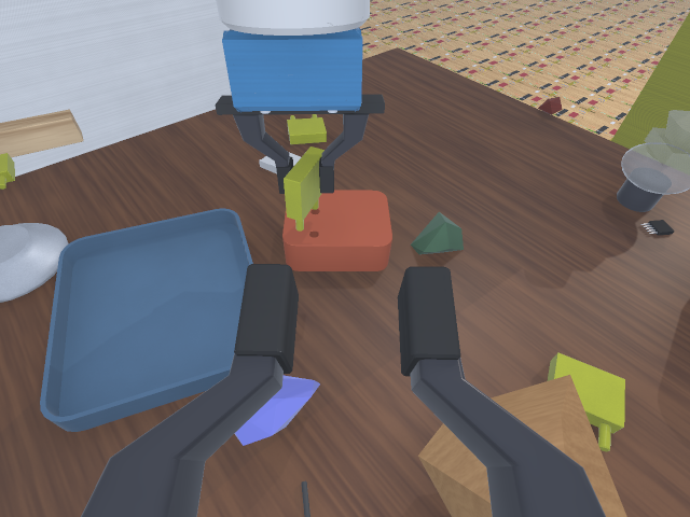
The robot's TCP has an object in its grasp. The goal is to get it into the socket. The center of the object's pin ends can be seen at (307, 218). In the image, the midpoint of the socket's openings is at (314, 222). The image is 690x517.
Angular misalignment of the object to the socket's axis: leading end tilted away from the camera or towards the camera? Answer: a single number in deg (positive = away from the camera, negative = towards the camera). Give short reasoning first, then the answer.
Leading end at (307, 218)
30 mm back along its center line: (306, 182)
If it were straight, that would be at (305, 182)
The difference has a component of 0.1 px away from the camera
At about 1.0 px/mm, that's 0.1 / 1.0 = 0.1 mm
Its back end leans asin(0.1 / 30) = 0° that way
=> 0
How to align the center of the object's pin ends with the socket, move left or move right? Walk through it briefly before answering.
Leading end at (307, 218), socket at (314, 222)
Gap along the axis ≈ 9.9 mm
Pushed straight in, it lands at (308, 228)
Its miss has a component of 6.7 px left
Scale that way ≈ 1.43 px/mm
Offset = 6.7 / 1.43 = 4.7 mm
=> Right
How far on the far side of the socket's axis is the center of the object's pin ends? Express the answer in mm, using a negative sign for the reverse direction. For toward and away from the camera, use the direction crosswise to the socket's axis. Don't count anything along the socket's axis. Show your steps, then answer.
Leading end at (307, 218), socket at (314, 222)
Gap along the axis ≈ 9.9 mm
Pushed straight in, it lands at (308, 228)
Its miss has a component of 5.8 px towards the camera
Scale that way ≈ 0.99 px/mm
Offset = 5.8 / 0.99 = 5.9 mm
=> -5.9
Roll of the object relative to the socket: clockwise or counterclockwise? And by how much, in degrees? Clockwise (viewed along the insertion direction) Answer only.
Clockwise, 23°
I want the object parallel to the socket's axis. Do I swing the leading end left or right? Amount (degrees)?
Right, 1°
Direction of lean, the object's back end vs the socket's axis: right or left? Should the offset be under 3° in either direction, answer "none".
none
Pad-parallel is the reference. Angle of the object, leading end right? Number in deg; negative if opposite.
-2
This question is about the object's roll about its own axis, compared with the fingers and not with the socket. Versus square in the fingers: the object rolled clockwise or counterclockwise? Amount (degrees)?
Clockwise, 23°
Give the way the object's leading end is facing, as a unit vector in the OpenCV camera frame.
[-0.04, 0.66, 0.75]
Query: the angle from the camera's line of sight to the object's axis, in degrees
48°
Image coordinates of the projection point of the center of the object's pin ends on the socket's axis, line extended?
(314, 211)
